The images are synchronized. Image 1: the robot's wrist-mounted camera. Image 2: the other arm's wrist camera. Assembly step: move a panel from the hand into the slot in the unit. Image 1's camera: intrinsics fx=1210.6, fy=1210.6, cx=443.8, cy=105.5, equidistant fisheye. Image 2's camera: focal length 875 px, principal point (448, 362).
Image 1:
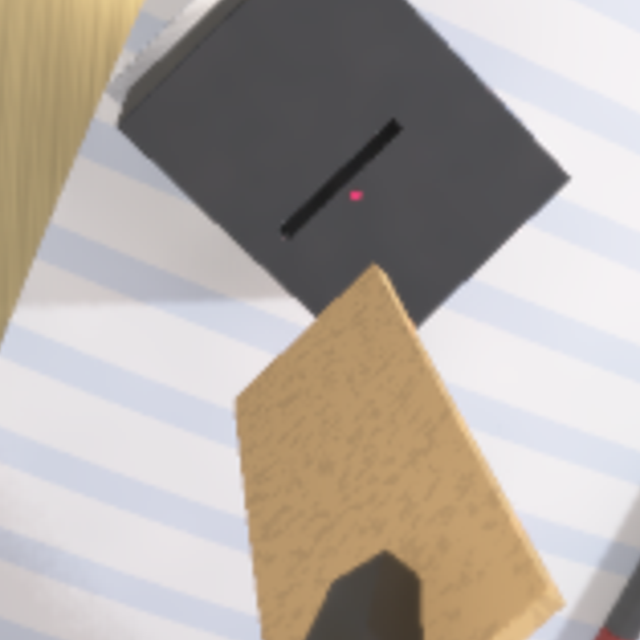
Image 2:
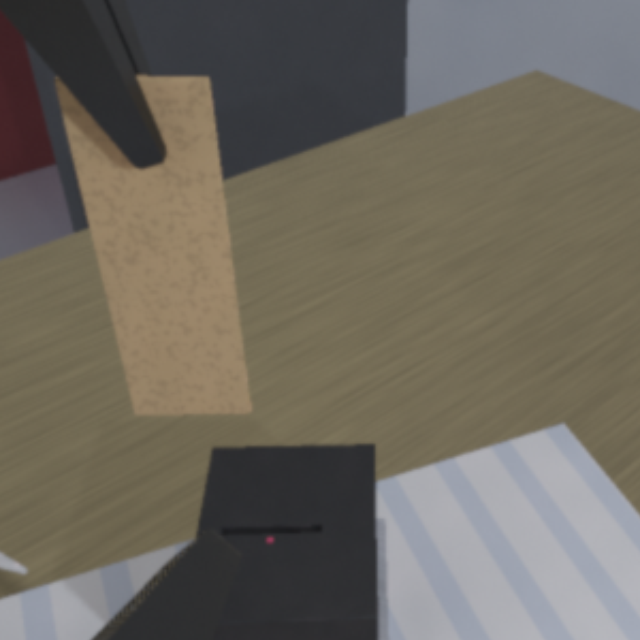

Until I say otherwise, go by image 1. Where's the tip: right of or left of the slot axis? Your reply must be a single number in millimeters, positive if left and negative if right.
15.6

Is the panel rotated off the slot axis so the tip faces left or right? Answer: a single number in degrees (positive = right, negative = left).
0

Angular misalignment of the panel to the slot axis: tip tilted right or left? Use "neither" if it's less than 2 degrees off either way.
neither

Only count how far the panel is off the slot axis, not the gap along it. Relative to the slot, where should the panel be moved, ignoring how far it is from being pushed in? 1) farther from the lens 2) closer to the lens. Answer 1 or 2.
2
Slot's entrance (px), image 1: (340, 179)
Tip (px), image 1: (308, 336)
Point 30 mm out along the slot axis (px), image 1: (360, 217)
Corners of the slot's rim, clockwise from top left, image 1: (277, 230), (392, 118), (403, 128), (288, 240)
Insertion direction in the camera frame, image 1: [-0.20, -0.16, 0.97]
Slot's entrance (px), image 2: (271, 529)
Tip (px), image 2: (193, 411)
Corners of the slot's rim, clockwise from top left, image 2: (221, 527), (321, 524), (321, 531), (220, 534)
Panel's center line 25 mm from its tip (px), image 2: (181, 342)
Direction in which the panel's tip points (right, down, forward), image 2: [-0.05, 0.77, 0.63]
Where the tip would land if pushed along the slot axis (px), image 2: (216, 534)
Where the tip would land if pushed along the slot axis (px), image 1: (282, 244)
